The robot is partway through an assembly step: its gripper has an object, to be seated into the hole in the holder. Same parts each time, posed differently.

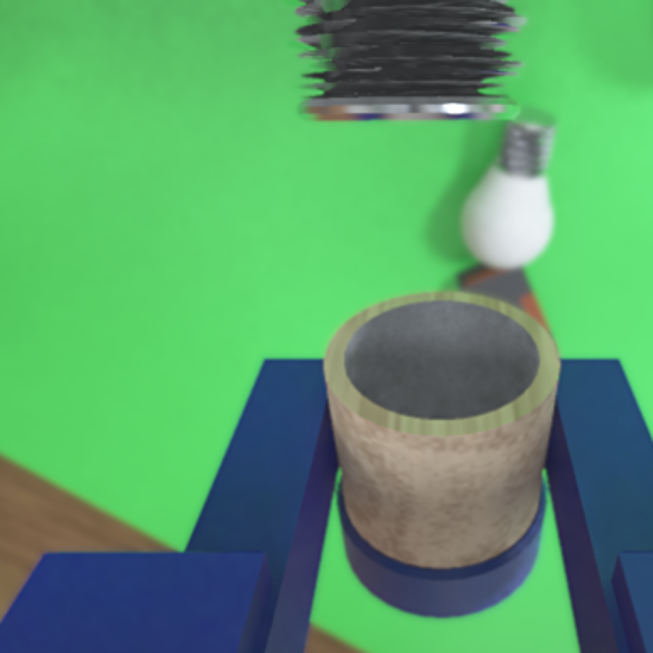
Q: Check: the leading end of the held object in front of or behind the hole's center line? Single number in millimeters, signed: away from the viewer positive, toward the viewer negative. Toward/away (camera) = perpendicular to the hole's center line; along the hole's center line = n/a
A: 5.8
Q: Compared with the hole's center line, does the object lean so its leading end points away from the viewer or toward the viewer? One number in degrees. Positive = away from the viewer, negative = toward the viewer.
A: -17.5
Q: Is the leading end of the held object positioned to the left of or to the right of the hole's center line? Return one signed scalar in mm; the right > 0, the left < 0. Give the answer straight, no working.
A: -3.5
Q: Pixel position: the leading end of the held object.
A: [409, 120]

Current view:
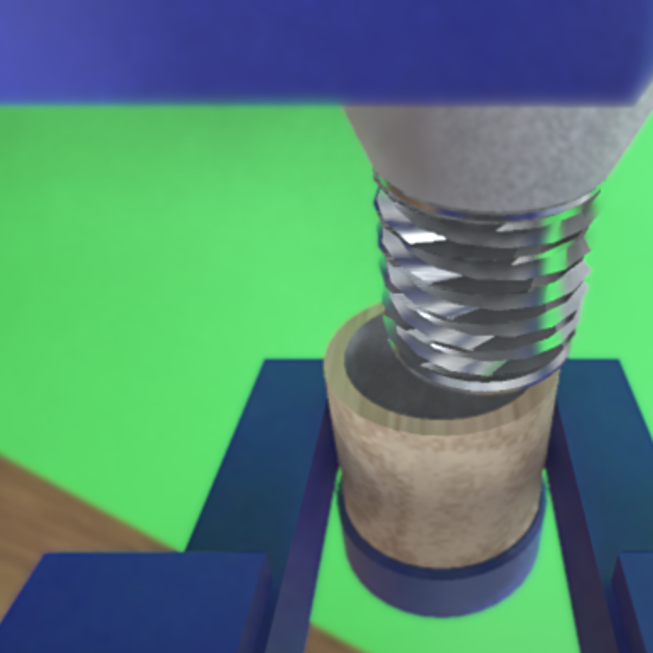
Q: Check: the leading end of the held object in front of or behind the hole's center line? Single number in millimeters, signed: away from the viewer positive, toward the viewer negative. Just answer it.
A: 1.7
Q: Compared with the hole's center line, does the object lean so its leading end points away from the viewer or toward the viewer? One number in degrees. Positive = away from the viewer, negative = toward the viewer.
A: 6.7
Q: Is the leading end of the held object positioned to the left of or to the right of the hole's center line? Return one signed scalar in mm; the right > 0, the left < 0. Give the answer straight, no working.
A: 5.2
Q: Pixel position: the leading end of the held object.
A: [480, 329]

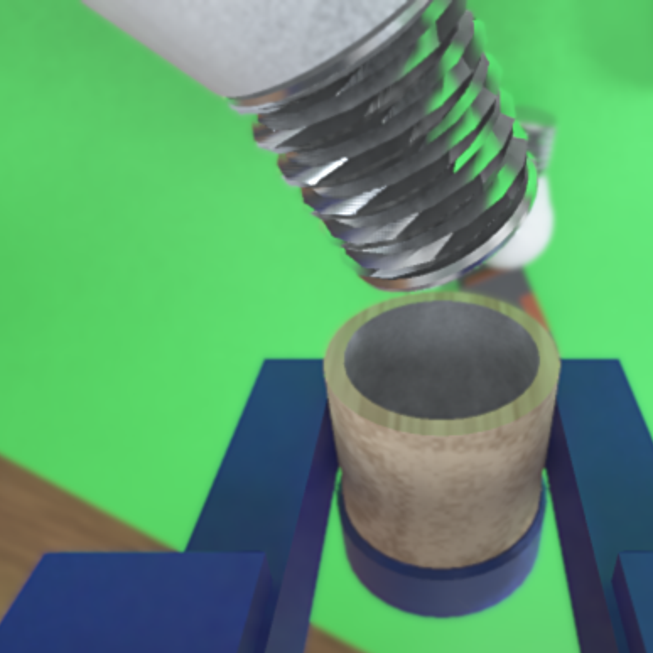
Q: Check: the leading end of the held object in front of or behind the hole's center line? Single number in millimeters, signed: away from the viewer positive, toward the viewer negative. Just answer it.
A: 3.6
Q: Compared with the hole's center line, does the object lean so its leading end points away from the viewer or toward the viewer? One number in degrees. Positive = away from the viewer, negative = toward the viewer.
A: 10.5
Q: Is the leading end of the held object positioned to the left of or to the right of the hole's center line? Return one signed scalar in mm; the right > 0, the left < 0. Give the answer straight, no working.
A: 0.1
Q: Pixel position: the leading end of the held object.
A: [442, 219]

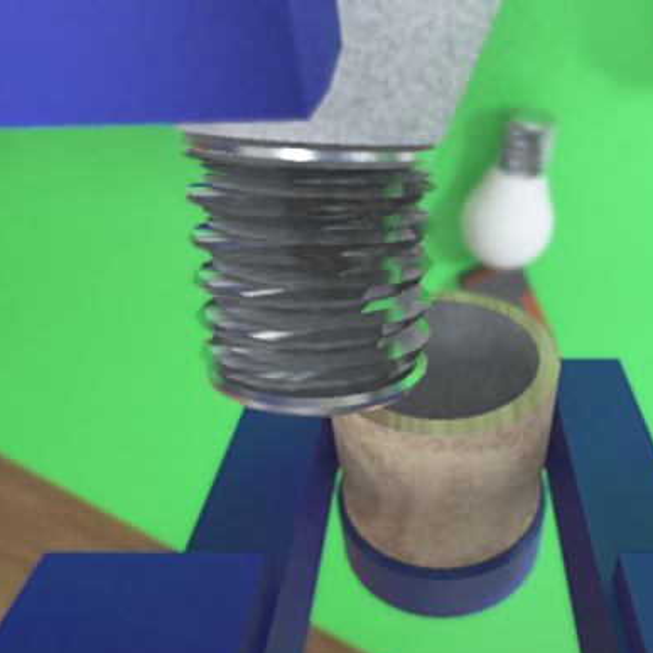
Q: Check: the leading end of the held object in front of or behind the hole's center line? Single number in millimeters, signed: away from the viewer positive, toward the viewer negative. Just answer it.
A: -8.8
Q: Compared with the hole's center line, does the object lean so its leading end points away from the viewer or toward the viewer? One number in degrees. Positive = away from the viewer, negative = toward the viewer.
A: -15.4
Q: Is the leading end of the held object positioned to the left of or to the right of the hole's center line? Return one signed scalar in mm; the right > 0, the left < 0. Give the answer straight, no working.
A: -15.6
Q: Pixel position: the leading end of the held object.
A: [319, 371]

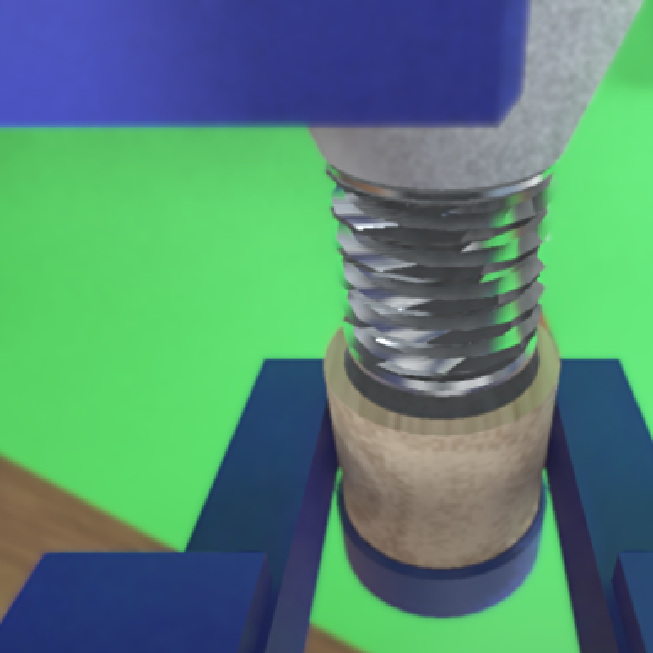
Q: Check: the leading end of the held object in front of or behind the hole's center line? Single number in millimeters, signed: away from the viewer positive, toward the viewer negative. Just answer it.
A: 0.0
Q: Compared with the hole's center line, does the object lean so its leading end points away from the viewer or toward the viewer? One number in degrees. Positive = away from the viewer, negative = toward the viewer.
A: 0.0
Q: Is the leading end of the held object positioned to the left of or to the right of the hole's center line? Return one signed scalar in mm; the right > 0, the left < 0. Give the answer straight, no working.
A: 0.0
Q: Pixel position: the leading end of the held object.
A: [441, 338]

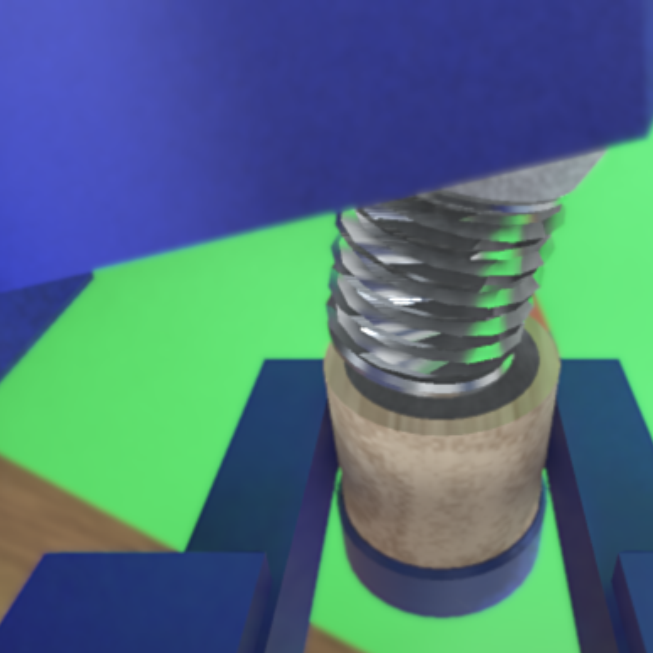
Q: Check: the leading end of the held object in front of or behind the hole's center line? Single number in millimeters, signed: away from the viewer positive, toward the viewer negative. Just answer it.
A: 0.2
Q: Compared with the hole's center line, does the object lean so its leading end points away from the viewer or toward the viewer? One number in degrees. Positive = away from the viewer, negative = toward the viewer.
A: 0.4
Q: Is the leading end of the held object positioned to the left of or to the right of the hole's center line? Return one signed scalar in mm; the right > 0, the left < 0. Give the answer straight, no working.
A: -2.9
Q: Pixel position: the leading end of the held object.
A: [420, 337]

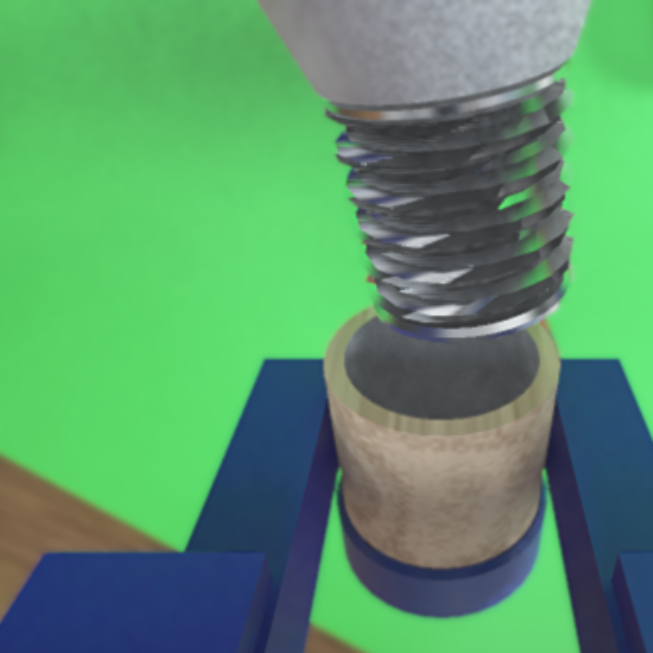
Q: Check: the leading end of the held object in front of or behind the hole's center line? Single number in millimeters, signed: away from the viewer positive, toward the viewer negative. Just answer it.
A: 0.4
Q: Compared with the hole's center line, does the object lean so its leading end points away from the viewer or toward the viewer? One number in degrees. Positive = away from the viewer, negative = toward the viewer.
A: -1.2
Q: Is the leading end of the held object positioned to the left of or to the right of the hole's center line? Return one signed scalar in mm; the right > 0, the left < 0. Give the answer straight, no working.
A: 3.7
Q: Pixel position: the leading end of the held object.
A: [471, 289]

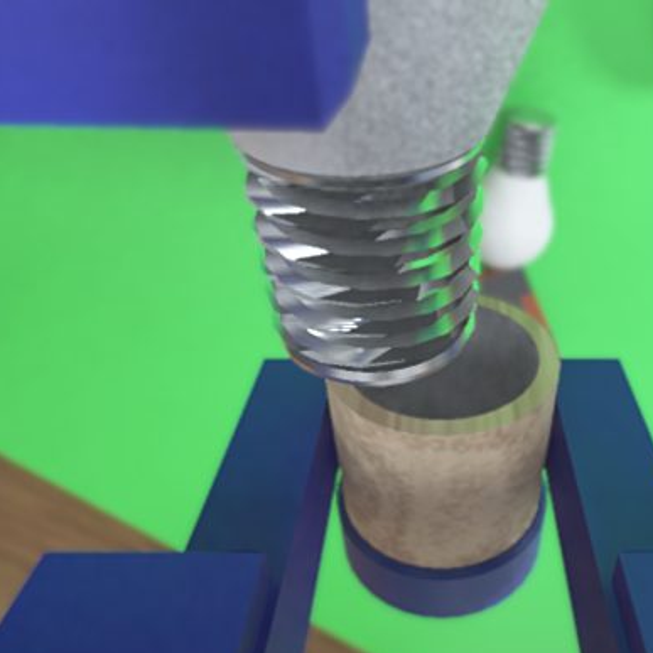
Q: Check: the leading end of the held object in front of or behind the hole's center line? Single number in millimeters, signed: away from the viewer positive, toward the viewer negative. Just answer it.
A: -0.5
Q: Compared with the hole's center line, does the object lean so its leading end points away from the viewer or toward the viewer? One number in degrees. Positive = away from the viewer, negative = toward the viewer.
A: 3.6
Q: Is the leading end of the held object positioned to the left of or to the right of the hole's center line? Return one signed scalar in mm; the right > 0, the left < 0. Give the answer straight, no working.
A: -8.4
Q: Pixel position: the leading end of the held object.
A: [377, 322]
